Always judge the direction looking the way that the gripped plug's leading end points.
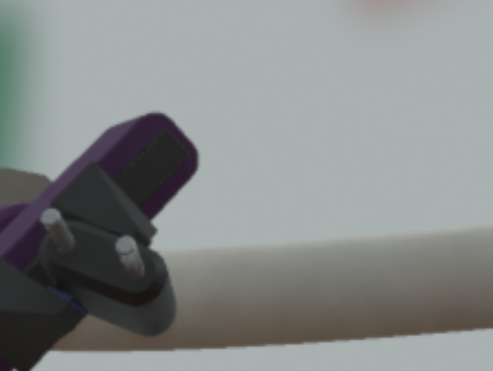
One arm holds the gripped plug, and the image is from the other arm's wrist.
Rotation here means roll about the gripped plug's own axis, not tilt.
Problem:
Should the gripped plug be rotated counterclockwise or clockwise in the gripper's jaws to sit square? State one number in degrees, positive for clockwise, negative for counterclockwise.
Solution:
-17.9
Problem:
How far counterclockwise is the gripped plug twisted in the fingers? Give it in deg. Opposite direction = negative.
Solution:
-17.9
